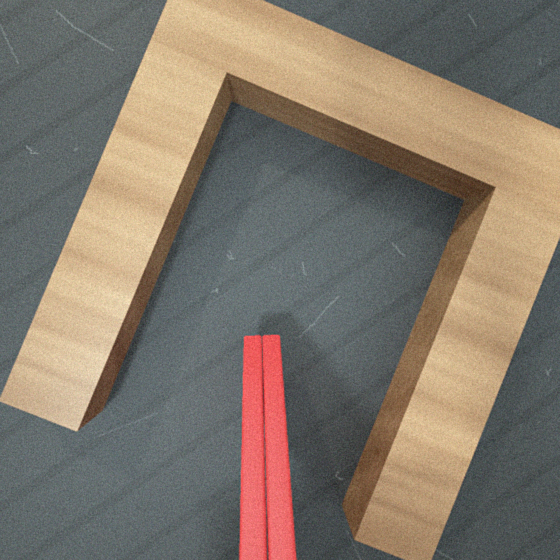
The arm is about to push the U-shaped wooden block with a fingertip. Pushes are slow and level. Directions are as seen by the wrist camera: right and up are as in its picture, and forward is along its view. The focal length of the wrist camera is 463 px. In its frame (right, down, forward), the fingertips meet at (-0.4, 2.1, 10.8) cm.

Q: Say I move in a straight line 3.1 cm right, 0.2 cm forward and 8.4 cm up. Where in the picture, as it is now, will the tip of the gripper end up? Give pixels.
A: (393, 13)

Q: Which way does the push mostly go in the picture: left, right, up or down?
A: up

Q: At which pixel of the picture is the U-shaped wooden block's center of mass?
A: (318, 230)

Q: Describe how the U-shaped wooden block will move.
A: It slides along with almost no turn.

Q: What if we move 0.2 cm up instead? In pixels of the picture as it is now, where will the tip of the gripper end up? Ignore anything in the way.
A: (262, 358)
